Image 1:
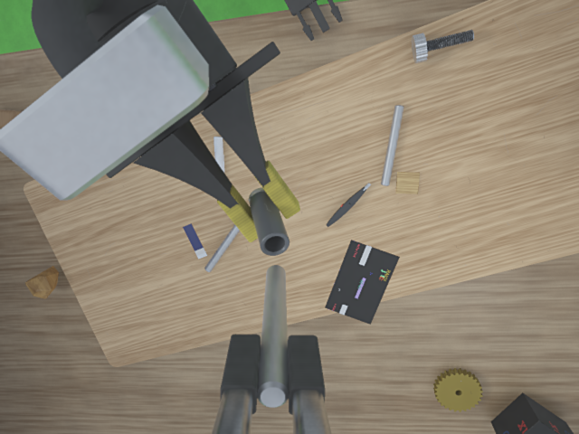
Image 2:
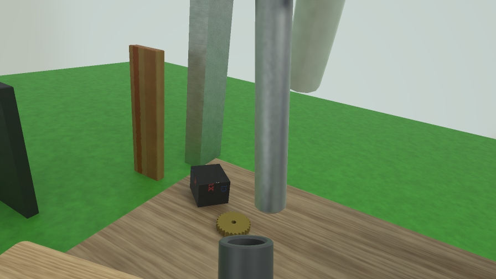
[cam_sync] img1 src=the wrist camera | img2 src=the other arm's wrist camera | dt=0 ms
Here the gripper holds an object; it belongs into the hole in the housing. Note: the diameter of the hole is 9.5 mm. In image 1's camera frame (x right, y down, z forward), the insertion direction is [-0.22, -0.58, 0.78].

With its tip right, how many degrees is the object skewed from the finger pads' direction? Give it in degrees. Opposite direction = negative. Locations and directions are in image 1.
0
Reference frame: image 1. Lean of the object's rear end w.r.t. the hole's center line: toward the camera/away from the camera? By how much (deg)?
Toward, 21 deg
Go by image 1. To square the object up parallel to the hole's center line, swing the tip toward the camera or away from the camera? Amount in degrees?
Toward, 21 deg
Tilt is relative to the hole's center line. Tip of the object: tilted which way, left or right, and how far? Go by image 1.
7° to the right
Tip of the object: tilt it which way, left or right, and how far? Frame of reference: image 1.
7° to the left
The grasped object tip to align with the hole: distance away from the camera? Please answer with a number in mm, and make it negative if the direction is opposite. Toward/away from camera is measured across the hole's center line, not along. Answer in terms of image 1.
-10.1
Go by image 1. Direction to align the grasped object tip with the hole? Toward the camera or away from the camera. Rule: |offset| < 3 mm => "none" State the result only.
Toward
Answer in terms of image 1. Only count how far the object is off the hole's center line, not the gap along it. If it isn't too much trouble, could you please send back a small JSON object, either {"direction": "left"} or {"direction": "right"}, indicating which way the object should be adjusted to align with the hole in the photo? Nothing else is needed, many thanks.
{"direction": "right"}
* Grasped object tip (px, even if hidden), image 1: [276, 272]
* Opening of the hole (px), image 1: [275, 245]
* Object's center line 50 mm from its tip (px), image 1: [274, 336]
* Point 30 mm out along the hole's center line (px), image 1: [289, 293]
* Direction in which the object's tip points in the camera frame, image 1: [-0.02, -0.30, 0.95]
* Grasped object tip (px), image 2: [270, 207]
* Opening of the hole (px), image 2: [246, 240]
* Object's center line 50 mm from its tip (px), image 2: [273, 16]
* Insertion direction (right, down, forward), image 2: [-0.01, 0.99, -0.11]
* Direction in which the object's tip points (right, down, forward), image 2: [0.00, 0.96, 0.28]
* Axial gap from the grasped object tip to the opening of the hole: 7.1 mm
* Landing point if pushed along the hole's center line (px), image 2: [269, 233]
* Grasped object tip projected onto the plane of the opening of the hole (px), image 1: [273, 262]
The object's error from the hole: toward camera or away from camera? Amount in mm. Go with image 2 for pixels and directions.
Away from camera, 8.5 mm.
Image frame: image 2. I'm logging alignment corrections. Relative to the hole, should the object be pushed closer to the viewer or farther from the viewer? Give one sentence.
It should be pushed closer to the viewer.
